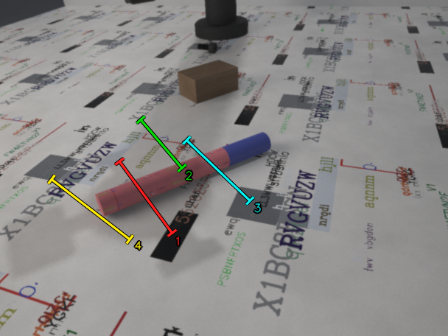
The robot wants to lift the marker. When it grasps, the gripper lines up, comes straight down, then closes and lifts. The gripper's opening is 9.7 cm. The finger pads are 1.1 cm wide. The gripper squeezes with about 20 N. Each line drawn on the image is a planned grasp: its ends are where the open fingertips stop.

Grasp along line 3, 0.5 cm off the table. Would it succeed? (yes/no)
yes
